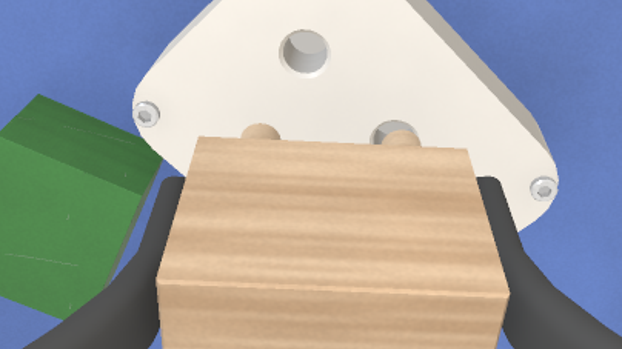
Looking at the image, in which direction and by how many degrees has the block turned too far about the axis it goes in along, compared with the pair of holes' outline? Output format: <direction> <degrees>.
counterclockwise 43

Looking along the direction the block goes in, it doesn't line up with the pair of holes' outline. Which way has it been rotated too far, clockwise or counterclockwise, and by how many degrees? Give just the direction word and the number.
counterclockwise 43

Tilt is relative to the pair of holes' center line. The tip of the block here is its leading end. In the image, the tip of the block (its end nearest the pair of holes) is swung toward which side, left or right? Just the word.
left

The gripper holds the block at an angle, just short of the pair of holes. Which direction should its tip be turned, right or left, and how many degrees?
Right, 4 degrees

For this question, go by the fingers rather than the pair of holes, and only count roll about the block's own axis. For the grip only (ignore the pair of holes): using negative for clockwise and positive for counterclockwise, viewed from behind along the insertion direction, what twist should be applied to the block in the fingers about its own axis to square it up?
3°

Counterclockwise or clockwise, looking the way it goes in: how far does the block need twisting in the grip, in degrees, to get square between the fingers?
counterclockwise, 3 degrees

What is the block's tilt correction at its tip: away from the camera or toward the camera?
The tip needs 4° away from the camera.

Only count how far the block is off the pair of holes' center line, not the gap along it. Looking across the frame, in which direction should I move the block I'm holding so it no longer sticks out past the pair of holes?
To the right.

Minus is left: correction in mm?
2.8 mm

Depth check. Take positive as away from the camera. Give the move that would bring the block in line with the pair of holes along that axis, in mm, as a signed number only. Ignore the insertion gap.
-3.6

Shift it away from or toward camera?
Toward

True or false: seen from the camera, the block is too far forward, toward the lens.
False
